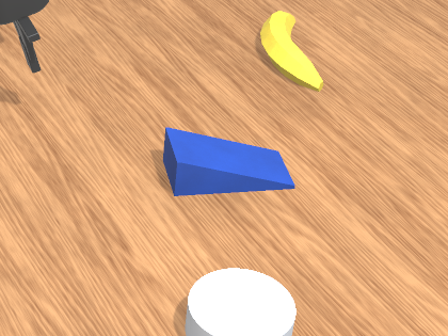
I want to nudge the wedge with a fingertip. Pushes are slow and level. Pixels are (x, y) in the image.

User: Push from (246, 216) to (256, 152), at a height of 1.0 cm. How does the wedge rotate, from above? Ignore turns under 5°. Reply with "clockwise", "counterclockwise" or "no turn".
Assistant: counterclockwise
